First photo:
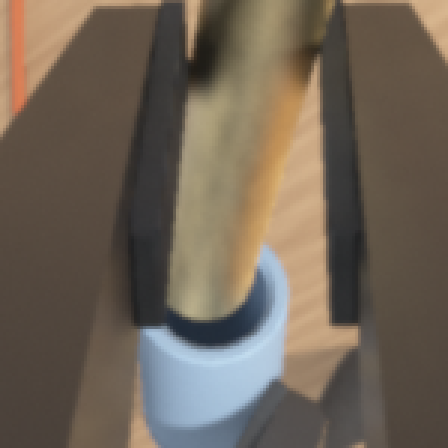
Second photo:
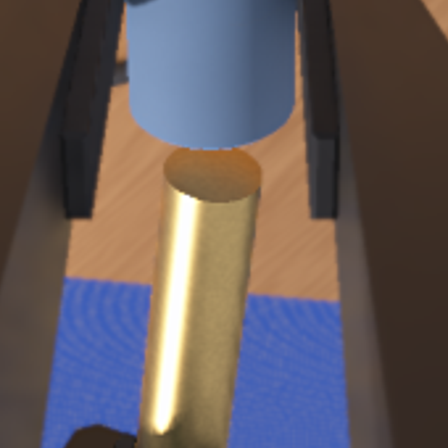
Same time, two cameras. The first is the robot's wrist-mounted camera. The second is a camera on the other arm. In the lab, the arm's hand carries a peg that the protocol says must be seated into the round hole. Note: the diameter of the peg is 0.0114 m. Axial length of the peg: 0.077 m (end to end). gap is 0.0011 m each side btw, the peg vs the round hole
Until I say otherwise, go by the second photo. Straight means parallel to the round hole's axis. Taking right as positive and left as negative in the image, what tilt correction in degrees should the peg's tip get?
-5.9°
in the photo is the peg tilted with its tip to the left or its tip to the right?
right
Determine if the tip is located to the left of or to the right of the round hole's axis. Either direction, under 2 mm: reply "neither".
neither
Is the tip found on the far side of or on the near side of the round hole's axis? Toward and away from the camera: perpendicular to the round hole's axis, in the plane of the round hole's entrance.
Near side
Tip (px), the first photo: [203, 272]
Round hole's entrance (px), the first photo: [211, 290]
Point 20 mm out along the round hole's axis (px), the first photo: [210, 213]
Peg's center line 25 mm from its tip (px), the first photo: [225, 177]
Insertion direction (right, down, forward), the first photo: [-0.01, 0.60, 0.80]
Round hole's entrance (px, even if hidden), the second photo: [212, 103]
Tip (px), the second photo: [213, 171]
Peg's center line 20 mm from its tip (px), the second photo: [197, 309]
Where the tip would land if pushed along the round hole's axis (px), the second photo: [212, 112]
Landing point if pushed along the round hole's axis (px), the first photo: [203, 301]
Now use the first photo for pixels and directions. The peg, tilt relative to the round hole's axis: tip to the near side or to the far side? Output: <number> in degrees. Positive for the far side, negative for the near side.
+2.4
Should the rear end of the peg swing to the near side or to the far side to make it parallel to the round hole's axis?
Far side
